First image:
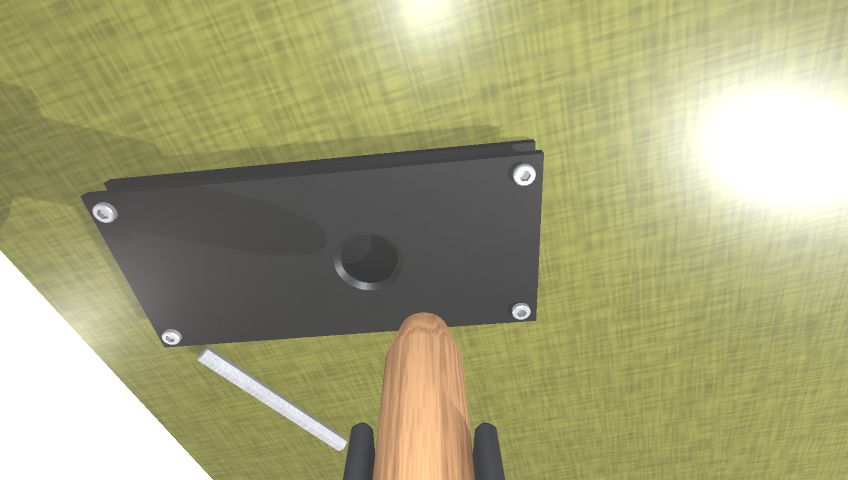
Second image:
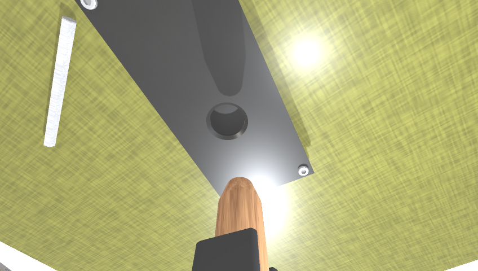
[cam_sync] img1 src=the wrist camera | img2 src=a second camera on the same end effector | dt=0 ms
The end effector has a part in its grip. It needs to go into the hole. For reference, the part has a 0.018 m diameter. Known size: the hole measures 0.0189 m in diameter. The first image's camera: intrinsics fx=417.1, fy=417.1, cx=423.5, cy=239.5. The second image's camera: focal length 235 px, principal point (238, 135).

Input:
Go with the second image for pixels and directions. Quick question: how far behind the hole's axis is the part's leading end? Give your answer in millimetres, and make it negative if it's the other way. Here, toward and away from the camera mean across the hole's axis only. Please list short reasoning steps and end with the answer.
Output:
The second image: leading end at (239, 187), hole at (227, 122)
The first image: leading end at (423, 330), hole at (368, 262)
Let g be the gap along the axis, d the offset away from the second image's camera, and s the offset to the right in the second image
s ≈ 7.7 mm
In the second image it looks 28.6 mm out along the axis: 0.45 g + 0.89 d - 0.06 s = 28.6
In the first image it looks 17.4 mm across the axis (right is positive): 0.98 d + 0.18 s = 17.4
Solving: g = 32.3 mm, d = 16.3 mm
Answer: 16.3
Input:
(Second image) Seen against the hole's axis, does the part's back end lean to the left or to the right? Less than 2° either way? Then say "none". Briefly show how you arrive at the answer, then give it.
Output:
Leading end at (239, 187)
20 mm back along its center line: (239, 223)
If it were straight, that would be at (239, 223)
The difference has a component of 0.2 px to the right
At about 2.64 px/mm, that's 0.2 / 2.64 = 0.1 mm
Its back end leans asin(0.1 / 20) = 0° that way
Answer: none
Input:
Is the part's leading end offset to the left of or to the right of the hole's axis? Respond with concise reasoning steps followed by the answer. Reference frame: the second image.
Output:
Leading end at (239, 187), hole at (227, 122)
Gap along the axis ≈ 32.3 mm
Pushed straight in, it lands at (239, 148)
Its miss has a component of 13.8 px to the right
Scale that way ≈ 1.81 px/mm
Offset = 13.8 / 1.81 = 7.6 mm
Answer: Right
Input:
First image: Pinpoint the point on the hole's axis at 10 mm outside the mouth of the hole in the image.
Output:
(364, 280)
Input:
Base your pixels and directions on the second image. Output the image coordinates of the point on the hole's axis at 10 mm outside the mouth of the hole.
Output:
(226, 131)
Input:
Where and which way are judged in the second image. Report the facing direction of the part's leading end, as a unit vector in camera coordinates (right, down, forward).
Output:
[0.00, -0.50, 0.87]
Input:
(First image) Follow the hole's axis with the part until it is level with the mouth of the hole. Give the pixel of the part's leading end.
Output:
(424, 261)
